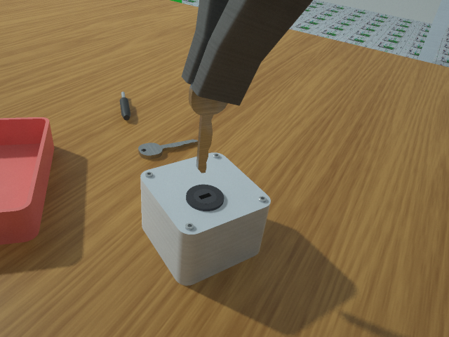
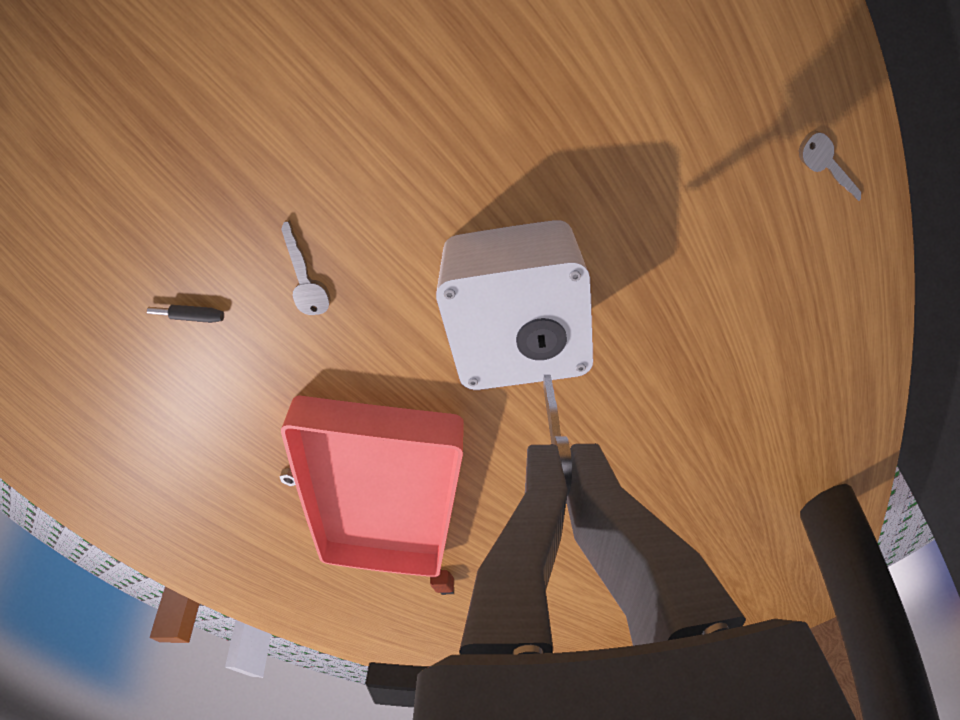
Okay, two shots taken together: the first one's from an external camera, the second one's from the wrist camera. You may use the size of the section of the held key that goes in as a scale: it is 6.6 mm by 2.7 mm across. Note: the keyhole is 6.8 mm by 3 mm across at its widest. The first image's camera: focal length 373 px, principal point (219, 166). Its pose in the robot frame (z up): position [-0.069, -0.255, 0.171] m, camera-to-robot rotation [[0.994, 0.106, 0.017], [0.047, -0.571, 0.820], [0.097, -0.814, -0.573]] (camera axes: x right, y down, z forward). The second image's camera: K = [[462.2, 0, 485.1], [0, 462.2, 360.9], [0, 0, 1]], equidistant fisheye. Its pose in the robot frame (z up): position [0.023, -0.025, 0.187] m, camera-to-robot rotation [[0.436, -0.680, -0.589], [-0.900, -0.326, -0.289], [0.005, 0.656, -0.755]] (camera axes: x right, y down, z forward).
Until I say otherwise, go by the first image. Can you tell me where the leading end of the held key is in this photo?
(202, 171)
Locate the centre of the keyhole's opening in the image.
(205, 196)
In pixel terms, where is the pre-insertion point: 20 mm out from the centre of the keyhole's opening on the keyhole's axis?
(208, 166)
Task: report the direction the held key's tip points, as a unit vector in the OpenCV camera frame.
[-0.10, 0.81, 0.58]
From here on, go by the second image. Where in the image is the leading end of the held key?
(546, 376)
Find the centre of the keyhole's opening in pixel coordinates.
(541, 341)
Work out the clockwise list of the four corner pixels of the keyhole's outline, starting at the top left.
(537, 335), (544, 334), (546, 347), (538, 348)
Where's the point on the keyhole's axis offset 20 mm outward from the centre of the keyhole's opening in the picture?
(546, 374)
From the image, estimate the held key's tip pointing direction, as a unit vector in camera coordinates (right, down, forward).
[-0.01, -0.66, 0.75]
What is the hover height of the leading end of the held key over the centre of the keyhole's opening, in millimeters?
18
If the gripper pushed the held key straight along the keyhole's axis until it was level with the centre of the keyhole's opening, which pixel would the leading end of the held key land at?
(542, 347)
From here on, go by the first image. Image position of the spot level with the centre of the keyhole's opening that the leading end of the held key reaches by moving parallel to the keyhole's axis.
(200, 197)
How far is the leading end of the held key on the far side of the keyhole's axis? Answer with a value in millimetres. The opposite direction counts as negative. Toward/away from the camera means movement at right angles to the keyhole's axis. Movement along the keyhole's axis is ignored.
-2
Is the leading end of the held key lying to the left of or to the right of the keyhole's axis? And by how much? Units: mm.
3 mm left
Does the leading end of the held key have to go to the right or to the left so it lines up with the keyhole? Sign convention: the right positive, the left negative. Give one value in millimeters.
3
